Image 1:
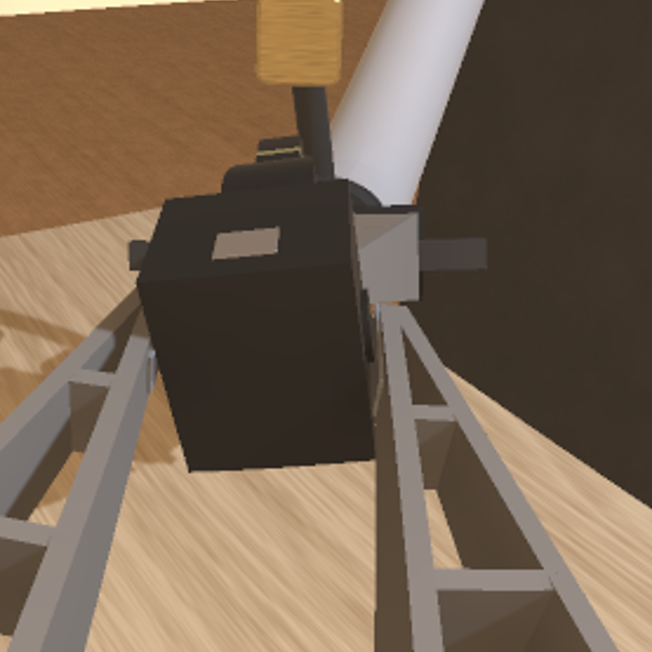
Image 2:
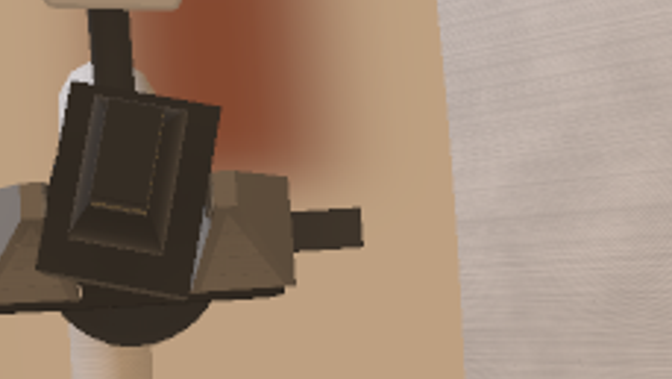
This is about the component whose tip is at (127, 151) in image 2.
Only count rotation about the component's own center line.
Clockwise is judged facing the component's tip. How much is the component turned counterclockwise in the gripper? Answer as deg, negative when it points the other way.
-14

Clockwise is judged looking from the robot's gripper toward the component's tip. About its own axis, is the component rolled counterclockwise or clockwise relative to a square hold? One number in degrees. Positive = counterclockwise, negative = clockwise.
14

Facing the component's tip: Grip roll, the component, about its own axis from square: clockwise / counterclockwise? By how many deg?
14° clockwise

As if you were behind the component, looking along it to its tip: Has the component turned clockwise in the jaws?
no
